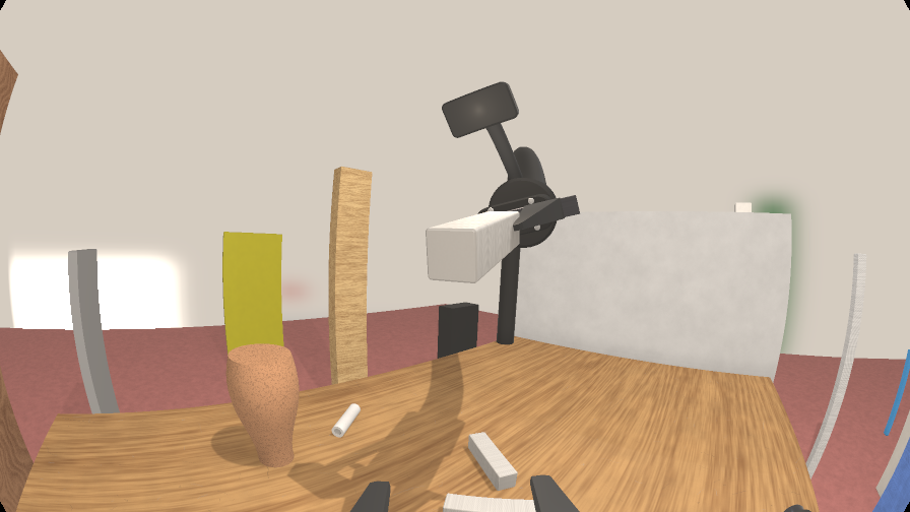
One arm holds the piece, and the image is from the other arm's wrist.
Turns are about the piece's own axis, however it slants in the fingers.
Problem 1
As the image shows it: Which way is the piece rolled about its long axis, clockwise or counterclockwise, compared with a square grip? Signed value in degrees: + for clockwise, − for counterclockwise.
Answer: 14
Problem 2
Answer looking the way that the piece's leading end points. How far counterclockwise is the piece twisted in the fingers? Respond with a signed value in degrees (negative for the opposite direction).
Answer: 14
